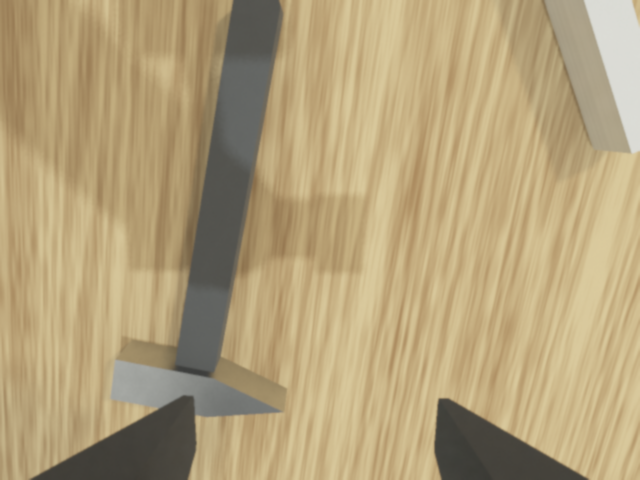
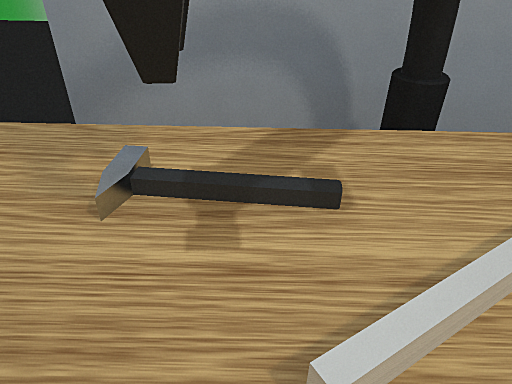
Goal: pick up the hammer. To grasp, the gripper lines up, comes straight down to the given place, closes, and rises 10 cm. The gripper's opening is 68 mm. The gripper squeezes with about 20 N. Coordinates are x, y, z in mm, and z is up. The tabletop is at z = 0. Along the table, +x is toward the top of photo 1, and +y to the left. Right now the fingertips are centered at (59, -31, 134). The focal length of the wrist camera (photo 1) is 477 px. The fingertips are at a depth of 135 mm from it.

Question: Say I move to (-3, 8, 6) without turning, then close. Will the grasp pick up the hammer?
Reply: No.
